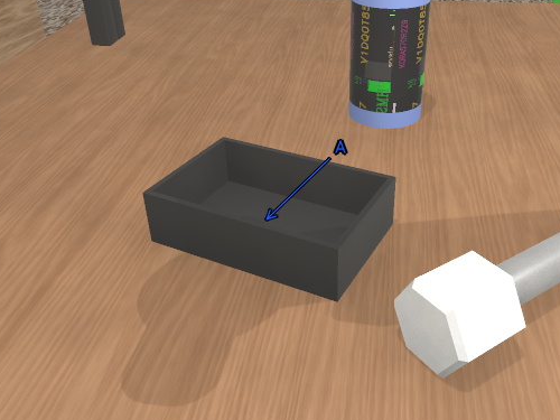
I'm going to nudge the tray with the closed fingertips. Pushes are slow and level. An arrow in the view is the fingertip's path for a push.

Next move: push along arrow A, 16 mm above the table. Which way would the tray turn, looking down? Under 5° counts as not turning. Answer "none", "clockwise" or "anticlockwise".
none
